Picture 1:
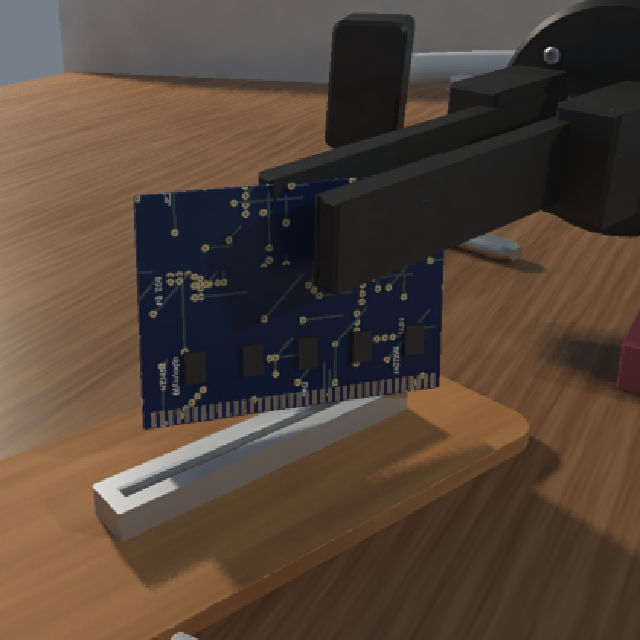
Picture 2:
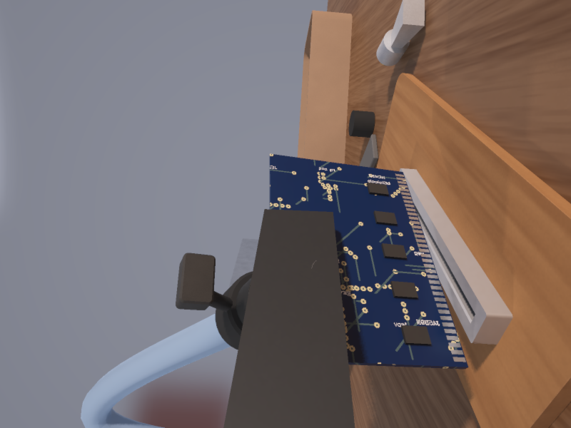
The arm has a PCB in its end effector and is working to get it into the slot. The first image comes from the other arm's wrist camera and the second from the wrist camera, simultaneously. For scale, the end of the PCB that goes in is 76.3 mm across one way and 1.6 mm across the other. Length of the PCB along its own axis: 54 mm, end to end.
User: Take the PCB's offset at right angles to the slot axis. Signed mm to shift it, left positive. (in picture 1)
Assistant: 7.7 mm
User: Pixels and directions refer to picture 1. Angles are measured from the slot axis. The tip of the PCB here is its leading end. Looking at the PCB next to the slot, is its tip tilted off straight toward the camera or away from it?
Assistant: Its tip is tilted off toward the camera.
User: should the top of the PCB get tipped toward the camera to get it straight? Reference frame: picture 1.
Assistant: yes
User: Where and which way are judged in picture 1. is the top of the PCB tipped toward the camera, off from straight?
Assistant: no
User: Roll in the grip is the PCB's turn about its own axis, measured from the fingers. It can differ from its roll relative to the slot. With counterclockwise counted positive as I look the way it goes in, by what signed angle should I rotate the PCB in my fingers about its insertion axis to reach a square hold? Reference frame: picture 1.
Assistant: 17°
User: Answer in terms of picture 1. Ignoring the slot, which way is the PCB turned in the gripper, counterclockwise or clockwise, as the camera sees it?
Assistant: It's turned clockwise in the gripper.
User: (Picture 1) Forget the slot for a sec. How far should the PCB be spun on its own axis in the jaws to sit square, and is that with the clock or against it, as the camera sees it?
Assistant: 17 degrees against the clock
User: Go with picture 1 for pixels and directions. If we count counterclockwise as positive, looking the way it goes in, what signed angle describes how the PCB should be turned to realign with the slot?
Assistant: 17°
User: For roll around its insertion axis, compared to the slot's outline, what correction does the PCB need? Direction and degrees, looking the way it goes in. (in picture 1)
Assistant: Counterclockwise 17°
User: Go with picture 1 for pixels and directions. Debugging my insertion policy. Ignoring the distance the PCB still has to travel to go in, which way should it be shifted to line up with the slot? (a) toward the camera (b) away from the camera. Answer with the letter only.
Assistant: a
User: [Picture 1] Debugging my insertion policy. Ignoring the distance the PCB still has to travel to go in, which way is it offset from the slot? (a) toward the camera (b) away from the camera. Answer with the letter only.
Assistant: b
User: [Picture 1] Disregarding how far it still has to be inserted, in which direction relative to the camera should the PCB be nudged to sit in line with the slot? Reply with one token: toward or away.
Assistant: toward
